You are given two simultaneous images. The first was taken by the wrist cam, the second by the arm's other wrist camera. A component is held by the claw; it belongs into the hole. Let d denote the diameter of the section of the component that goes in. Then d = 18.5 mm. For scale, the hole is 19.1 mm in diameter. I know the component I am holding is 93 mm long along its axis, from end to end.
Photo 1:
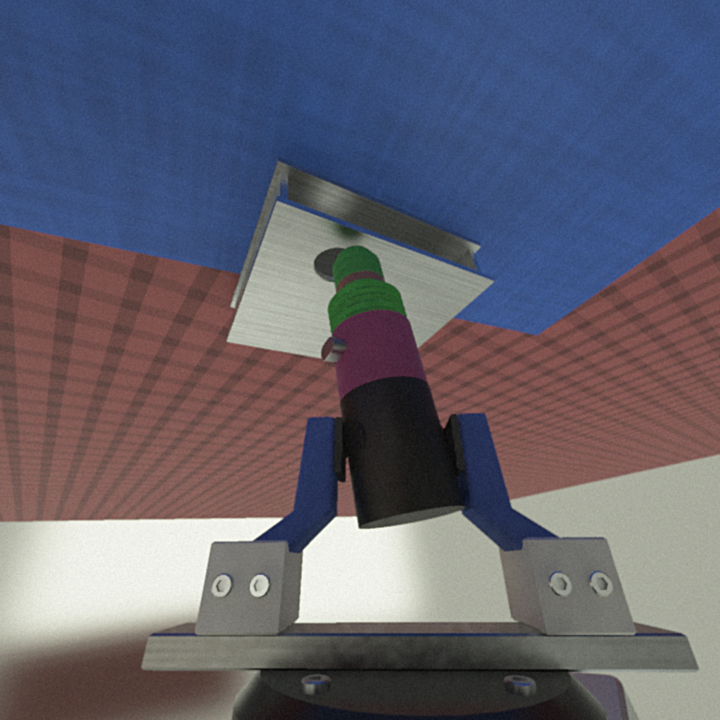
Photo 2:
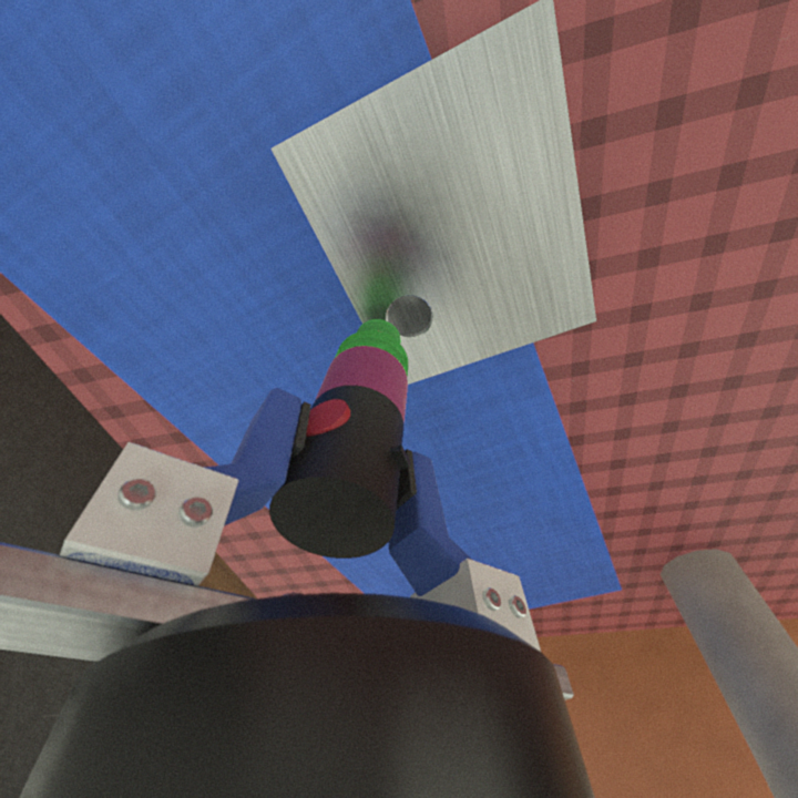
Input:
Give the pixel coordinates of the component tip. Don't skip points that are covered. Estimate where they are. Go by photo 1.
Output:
x=354, y=259
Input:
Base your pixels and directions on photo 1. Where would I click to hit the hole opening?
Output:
x=336, y=265
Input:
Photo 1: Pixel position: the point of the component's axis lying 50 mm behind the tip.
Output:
x=379, y=371
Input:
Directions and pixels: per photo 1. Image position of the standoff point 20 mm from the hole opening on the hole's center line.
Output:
x=339, y=302
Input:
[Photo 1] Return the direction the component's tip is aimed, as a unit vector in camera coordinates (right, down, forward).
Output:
[-0.16, -0.85, 0.50]
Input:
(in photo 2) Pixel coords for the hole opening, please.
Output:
x=409, y=317
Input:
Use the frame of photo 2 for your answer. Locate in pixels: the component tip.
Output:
x=379, y=335
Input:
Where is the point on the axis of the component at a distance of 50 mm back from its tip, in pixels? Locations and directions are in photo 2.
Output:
x=361, y=405
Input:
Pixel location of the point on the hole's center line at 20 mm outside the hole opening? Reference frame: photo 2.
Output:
x=409, y=340
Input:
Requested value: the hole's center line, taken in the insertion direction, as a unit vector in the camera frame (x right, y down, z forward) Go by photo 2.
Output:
[0.02, -0.60, 0.80]
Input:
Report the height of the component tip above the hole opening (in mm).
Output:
8 mm
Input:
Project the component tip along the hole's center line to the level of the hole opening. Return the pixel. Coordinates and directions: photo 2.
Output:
x=380, y=326
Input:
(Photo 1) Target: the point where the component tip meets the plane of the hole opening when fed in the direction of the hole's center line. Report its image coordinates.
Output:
x=352, y=244
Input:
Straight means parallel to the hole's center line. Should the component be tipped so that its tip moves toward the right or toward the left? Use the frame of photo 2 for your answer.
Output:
Its tip should move toward the left.
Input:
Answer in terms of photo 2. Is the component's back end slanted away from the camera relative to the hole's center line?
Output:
No
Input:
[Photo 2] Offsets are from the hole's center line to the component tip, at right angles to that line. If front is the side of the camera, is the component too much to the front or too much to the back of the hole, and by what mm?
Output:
Too much to the back, 5 mm.
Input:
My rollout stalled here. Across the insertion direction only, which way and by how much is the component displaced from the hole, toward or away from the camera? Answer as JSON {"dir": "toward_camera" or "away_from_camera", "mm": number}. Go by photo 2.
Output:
{"dir": "away_from_camera", "mm": 5}
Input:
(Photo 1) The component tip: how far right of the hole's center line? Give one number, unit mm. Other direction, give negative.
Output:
7
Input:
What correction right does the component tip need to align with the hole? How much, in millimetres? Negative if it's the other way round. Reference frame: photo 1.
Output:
-7
